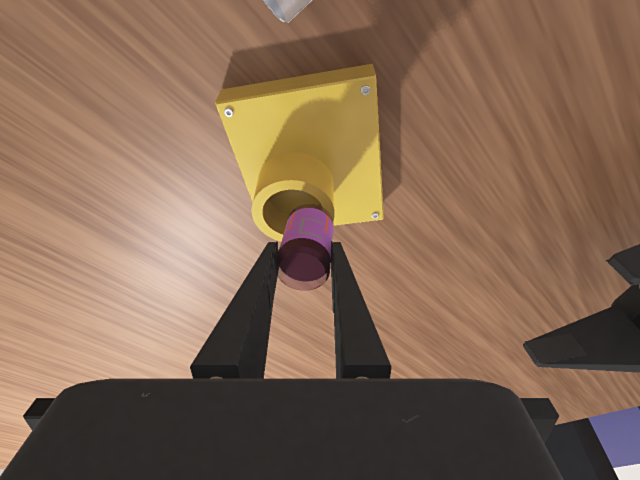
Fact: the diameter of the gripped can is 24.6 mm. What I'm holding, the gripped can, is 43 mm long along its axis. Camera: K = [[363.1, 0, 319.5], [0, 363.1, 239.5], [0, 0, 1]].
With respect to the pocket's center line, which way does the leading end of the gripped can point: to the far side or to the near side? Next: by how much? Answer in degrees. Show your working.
If it were straight, the gripped can would be seen about 42° from end-on
It's seen about 31° from end-on
Its rear end leans 42 - 31 = 11° to the near side, so its leading end points to the far side
Answer: 11° to the far side
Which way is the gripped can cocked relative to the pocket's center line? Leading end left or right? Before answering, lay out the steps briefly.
Leading end at (311, 222)
30 mm back along its center line: (305, 254)
If it were straight, that would be at (309, 264)
The difference has a component of 5.5 px left
At about 2.12 px/mm, that's 5.5 / 2.12 = 2.6 mm
Its rear end leans asin(2.6 / 30) = 5° that way, so its leading end points right
Answer: right
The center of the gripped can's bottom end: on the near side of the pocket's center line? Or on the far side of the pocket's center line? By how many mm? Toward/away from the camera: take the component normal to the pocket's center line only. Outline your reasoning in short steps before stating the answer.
Leading end at (311, 222), pocket at (293, 214)
Gap along the axis ≈ 2.3 mm
Pushed straight in, it lands at (311, 219)
Its miss has a component of 4.1 px to the far side
Scale that way ≈ 1.41 px/mm
Offset = 4.1 / 1.41 = 2.9 mm
Answer: 2.9 mm to the far side
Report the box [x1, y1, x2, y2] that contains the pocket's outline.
[262, 189, 324, 236]
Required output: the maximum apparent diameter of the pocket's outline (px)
62
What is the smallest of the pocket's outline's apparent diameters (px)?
47
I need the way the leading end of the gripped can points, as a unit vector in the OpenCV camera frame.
[0.07, -0.54, 0.84]
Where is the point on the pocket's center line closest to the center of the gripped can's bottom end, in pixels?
(293, 217)
